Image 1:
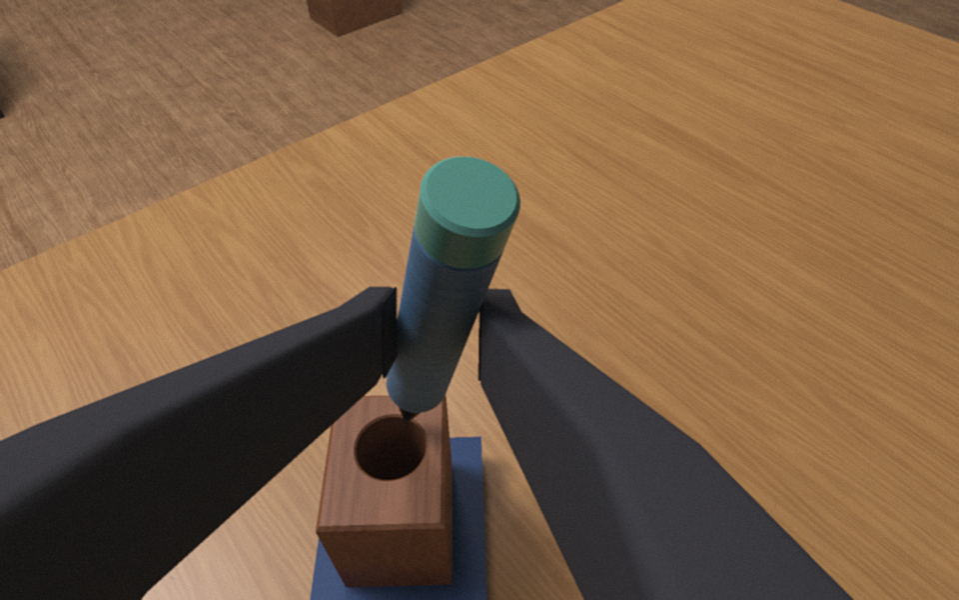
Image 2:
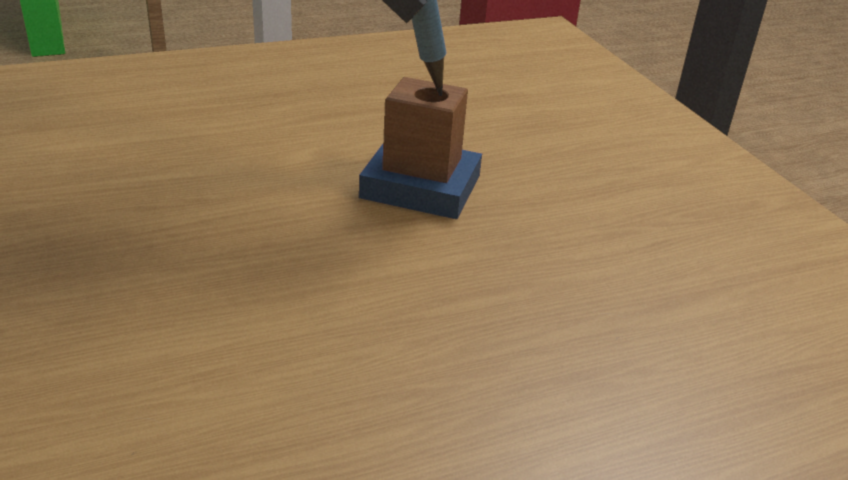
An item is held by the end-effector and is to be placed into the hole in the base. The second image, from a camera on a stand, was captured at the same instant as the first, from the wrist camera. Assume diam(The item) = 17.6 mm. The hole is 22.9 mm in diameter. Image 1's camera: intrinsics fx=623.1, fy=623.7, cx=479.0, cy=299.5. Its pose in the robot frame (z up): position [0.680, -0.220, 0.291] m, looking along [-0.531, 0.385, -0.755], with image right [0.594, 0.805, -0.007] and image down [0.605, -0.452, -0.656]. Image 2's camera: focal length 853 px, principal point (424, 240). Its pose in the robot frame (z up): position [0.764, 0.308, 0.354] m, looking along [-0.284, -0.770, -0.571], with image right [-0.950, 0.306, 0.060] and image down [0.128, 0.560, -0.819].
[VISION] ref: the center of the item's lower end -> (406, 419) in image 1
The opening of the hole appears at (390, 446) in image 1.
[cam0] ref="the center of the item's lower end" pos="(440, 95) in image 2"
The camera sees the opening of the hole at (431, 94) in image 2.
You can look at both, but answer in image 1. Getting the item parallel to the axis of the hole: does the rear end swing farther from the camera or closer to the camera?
Farther
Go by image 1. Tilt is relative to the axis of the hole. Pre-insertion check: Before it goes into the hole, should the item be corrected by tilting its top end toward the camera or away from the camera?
Its top end should be tilted 13.4° away from the camera.
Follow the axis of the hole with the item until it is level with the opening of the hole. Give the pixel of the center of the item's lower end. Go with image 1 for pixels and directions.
(407, 424)
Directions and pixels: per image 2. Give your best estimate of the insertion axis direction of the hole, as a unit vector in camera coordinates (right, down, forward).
[-0.06, 0.82, 0.57]
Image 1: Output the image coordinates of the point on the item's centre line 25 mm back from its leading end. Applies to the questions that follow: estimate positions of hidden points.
(414, 391)
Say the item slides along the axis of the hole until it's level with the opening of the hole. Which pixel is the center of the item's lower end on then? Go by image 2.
(440, 99)
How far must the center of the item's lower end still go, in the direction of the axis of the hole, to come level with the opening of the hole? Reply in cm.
0.29 cm
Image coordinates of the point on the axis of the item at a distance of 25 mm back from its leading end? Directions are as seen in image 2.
(434, 62)
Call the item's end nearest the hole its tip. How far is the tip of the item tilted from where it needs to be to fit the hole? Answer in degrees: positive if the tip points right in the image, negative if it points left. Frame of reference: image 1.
-8.4°
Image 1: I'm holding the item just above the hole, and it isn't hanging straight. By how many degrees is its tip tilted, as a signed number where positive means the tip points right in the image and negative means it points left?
-8.4°
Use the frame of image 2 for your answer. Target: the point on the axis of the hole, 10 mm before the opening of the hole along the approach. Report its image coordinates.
(432, 80)
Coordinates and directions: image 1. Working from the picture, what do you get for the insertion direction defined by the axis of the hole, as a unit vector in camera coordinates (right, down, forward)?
[0.01, 0.66, 0.75]
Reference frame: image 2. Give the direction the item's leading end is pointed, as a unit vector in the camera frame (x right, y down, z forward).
[0.18, 0.72, 0.67]
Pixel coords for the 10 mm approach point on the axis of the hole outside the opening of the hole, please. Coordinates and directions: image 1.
(387, 431)
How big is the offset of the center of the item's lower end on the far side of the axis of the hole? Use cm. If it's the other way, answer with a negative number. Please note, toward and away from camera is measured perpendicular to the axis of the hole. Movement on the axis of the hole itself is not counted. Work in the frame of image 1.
+0.66
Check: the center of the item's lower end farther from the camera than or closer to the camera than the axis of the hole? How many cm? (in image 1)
0.66 cm farther
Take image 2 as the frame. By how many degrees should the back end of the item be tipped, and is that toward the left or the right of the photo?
13.3°, toward the right.
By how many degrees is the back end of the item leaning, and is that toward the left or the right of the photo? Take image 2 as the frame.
13.3°, toward the left.
